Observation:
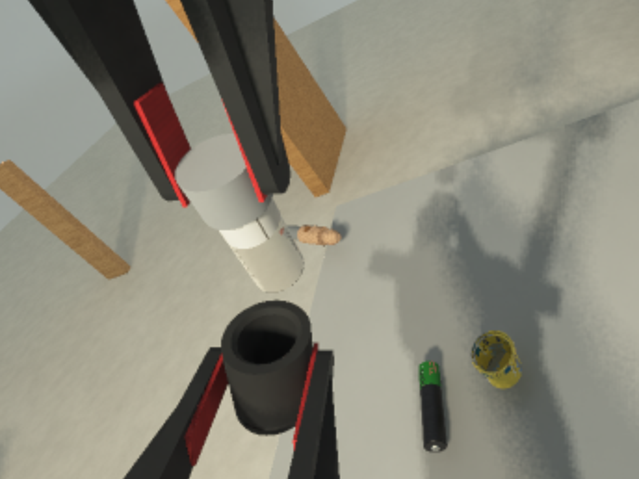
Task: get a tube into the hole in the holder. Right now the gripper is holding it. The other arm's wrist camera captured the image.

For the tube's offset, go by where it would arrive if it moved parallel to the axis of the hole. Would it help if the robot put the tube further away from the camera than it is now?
No

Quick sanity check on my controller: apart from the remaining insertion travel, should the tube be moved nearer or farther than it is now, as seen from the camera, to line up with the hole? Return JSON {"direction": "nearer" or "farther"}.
{"direction": "nearer"}

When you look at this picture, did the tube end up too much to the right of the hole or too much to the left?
right

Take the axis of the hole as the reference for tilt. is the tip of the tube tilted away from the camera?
yes

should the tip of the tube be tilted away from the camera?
no

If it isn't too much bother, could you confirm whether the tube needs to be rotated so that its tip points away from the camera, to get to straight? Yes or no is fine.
No

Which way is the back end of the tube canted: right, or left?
It's canted left.
